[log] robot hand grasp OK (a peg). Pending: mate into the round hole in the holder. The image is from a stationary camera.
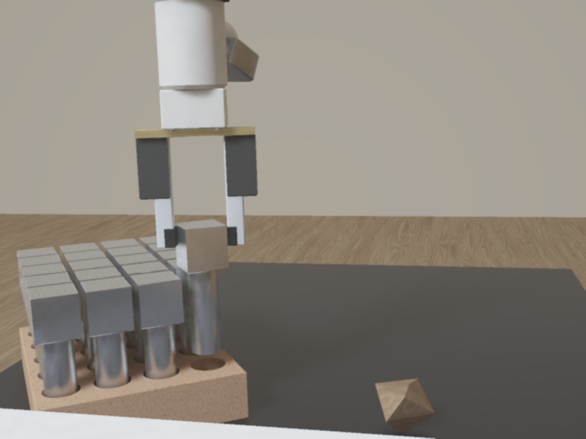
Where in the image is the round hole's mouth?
(208, 364)
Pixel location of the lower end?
(207, 349)
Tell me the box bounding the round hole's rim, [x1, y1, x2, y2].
[190, 357, 225, 370]
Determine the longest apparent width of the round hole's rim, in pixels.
35 px
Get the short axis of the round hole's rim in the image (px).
13 px
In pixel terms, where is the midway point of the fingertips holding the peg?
(201, 245)
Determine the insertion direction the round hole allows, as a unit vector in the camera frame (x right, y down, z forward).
[0.03, 0.98, 0.17]
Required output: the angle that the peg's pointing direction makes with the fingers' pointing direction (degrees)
0 deg
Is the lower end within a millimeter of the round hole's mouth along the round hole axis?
No
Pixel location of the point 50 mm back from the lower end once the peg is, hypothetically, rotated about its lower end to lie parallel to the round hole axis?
(203, 289)
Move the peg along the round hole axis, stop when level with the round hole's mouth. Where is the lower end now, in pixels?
(207, 365)
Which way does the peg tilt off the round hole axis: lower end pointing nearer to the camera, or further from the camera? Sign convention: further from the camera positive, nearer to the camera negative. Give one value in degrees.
0
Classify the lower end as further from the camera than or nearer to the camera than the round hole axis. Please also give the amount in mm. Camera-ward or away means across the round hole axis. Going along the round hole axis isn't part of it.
Hard to tell from this view: probably between 8.0 mm nearer and 2.0 mm further. I'd look again from closer, or from another side.
